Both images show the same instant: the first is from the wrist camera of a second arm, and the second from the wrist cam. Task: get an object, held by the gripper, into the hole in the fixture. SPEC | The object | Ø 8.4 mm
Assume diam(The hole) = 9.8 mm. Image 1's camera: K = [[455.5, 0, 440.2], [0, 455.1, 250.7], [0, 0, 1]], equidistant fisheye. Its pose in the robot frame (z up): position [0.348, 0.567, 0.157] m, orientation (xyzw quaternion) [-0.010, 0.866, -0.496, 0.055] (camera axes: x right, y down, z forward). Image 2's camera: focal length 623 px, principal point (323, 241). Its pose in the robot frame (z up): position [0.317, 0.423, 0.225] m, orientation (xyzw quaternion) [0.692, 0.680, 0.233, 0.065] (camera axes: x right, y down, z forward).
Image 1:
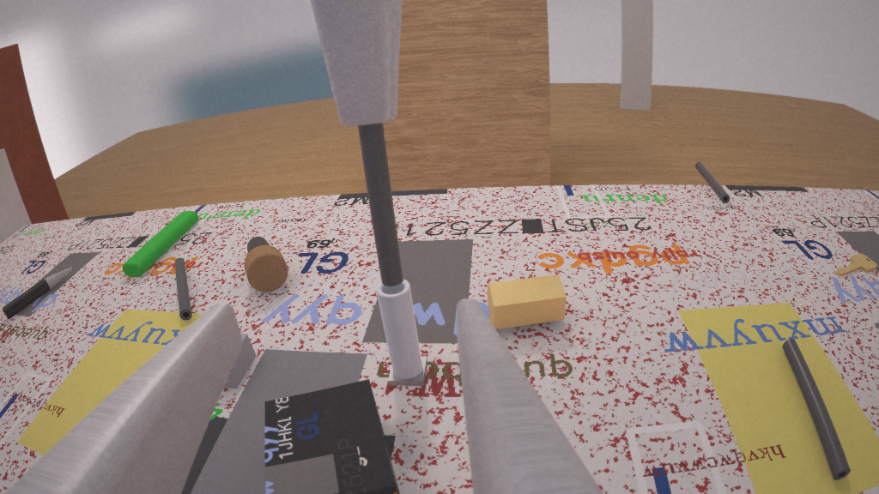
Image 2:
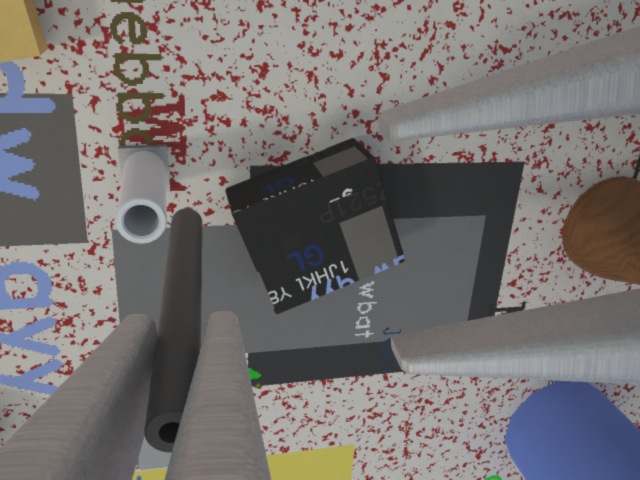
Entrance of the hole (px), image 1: (392, 286)
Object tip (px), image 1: (392, 280)
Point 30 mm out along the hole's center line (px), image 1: (382, 222)
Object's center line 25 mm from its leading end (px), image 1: (383, 219)
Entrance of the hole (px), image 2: (141, 221)
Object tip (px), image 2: (186, 222)
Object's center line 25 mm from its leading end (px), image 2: (184, 263)
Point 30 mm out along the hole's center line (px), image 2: (138, 267)
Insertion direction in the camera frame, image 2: [-0.23, -0.41, 0.88]
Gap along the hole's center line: 11.6 mm
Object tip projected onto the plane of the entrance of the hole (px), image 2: (185, 207)
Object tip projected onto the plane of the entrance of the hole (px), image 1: (396, 304)

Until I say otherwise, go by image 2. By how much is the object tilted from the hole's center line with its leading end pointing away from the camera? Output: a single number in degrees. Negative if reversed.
0

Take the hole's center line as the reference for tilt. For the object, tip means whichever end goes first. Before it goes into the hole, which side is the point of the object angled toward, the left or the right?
It's angled toward the right.

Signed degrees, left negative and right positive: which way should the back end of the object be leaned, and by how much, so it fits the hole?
+4°

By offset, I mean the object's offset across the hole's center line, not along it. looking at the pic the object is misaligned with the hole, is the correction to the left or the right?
to the left

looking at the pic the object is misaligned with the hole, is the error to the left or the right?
to the right

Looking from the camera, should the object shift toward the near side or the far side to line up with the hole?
Far side

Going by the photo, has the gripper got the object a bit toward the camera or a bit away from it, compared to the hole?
A bit toward the camera, 4.3 mm.
